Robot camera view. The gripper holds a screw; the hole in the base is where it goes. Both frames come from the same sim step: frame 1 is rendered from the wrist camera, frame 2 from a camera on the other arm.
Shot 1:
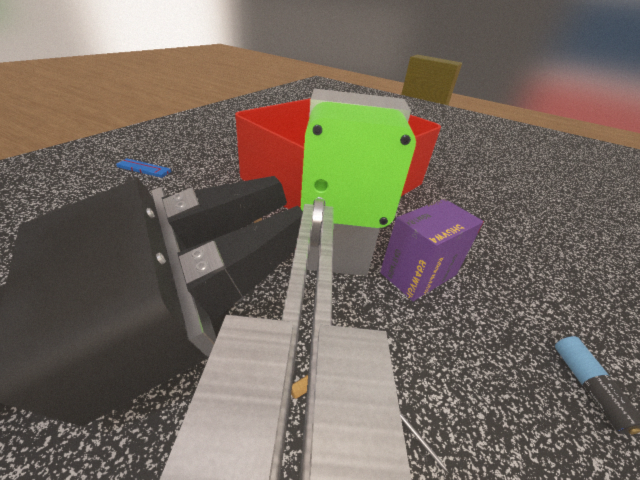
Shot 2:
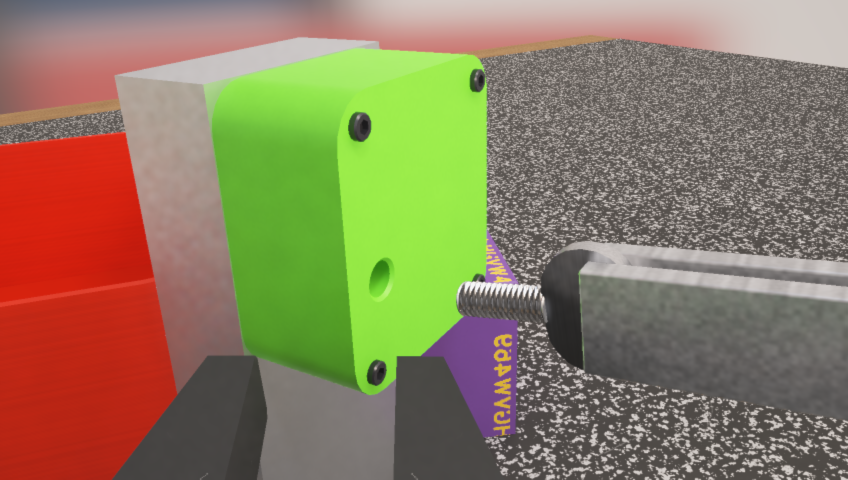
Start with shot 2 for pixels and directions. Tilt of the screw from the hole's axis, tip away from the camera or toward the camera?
Away
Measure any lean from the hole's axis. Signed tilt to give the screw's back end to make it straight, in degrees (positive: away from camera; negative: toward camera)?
+5°
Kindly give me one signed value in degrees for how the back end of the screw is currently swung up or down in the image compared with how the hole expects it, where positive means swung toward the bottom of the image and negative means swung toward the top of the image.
-8°
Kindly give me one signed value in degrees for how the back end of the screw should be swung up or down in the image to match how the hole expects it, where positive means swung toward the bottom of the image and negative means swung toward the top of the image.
+8°
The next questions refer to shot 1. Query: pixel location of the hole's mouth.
(321, 186)
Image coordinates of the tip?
(319, 202)
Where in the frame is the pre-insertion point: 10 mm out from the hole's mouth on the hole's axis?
(319, 196)
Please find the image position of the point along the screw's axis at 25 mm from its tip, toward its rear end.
(316, 226)
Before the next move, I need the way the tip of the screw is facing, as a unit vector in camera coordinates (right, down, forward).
[0.04, -0.48, 0.88]
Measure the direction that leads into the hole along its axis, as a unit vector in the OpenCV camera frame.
[0.06, -0.62, 0.78]
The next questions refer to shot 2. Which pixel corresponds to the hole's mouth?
(382, 279)
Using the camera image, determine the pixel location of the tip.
(463, 298)
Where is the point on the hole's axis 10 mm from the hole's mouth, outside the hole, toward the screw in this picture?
(430, 291)
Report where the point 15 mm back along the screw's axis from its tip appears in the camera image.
(547, 304)
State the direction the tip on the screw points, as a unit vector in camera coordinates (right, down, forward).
[-0.84, -0.02, 0.54]
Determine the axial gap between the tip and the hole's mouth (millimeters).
16.4 mm
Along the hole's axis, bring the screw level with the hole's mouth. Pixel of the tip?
(382, 278)
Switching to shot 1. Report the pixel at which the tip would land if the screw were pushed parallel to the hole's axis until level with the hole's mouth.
(321, 186)
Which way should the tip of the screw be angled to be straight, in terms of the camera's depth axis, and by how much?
Toward the camera, 10°
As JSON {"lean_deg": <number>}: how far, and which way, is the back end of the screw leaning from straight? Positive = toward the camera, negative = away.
{"lean_deg": 10}
